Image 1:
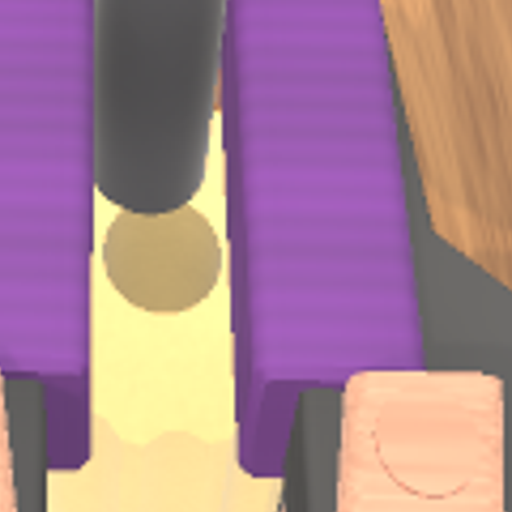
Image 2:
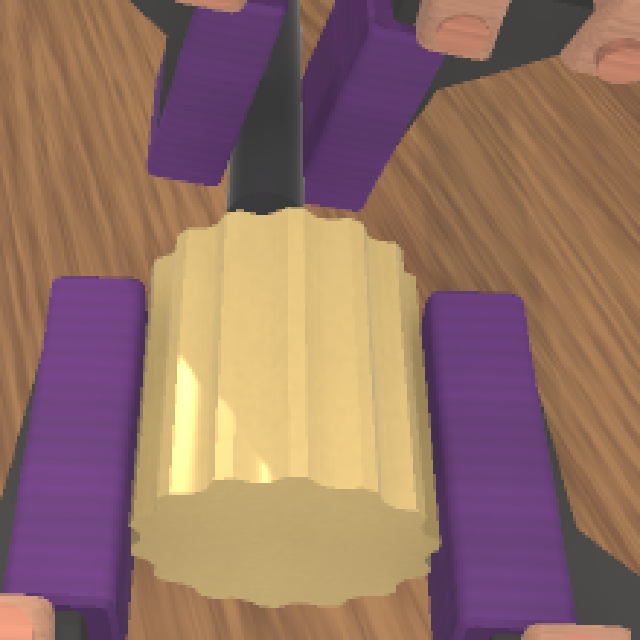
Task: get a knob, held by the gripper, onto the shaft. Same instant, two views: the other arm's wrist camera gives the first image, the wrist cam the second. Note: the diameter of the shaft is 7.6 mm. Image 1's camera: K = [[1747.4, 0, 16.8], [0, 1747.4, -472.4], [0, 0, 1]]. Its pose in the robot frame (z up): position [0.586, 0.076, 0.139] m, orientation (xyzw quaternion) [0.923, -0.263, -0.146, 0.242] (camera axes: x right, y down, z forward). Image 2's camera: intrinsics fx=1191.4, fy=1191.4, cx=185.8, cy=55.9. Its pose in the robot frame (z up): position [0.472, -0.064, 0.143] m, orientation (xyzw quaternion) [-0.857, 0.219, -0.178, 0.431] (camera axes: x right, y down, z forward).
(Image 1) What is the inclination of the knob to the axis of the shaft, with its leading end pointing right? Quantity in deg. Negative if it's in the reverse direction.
-1
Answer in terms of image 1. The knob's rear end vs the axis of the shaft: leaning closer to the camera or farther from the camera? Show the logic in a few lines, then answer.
Leading end at [162, 254]
20 mm back along its center line: [153, 378]
If it were straight, that would be at [147, 402]
The difference has a component of 23.8 px farther from the camera
At about 13.52 px/mm, that's 23.8 / 13.52 = 1.8 mm
Its rear end leans asin(1.8 / 20) = 5° that way, so its leading end points closer to the camera
Answer: farther
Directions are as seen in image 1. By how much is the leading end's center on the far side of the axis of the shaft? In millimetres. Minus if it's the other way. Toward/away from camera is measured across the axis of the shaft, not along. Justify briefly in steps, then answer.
Image 1: leading end at [162, 254], shaft at [146, 159]
Image 2: leading end at [282, 289], shaft at [265, 219]
Let g be the gap along the axis, d the offset away from image 1's camera, and s the offset to the right in image 1
s ≈ 1.6 mm
In image 1 it looks 5.7 mm out along the axis: 0.54 g - 0.84 d + 0.01 s = 5.7
In image 2 it looks 6.3 mm out along the axis: 0.74 g + 0.67 d + 0.1 s = 6.3
Solving: g = 9.1 mm, d = -0.9 mm
Answer: -0.9
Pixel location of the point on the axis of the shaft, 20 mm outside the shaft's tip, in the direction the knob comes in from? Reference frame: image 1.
[132, 322]
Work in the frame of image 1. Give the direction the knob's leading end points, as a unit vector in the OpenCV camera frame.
[-0.02, -0.74, -0.67]
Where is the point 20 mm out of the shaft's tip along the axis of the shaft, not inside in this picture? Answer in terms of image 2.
[262, 394]
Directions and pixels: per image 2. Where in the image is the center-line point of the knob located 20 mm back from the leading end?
[282, 501]
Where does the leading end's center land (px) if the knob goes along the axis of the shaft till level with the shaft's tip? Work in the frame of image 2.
[282, 214]
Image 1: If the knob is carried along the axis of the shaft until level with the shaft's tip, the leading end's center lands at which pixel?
[169, 175]
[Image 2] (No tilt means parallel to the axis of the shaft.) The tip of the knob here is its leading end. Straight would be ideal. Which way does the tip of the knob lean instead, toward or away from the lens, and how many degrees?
Toward the lens, 5°
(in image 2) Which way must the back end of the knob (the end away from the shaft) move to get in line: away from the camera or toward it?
Toward it
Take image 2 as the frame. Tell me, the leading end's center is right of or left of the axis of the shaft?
right
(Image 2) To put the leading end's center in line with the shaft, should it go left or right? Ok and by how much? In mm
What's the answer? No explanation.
left, 1.7 mm
